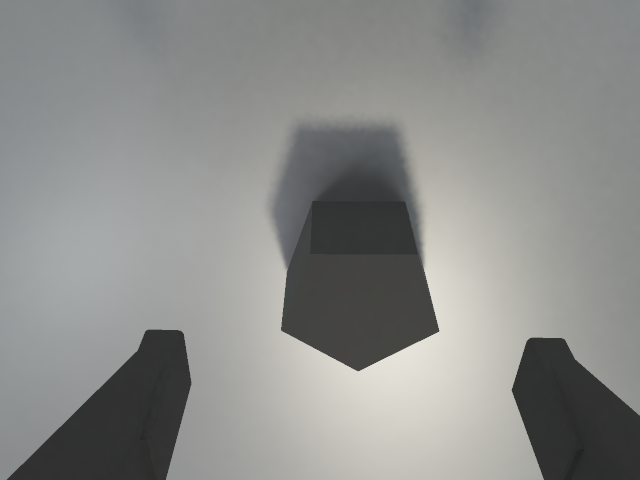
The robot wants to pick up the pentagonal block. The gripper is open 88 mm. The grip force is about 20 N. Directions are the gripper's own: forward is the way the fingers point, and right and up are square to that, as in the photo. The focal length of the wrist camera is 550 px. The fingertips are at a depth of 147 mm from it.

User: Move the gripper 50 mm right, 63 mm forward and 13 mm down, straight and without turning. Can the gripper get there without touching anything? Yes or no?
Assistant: No

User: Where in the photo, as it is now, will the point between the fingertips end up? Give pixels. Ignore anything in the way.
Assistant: (477, 266)

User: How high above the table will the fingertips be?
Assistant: 16 mm

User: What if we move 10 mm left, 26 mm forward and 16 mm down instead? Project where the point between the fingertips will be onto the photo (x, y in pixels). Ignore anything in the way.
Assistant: (317, 338)

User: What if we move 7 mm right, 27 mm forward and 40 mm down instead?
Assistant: (363, 387)
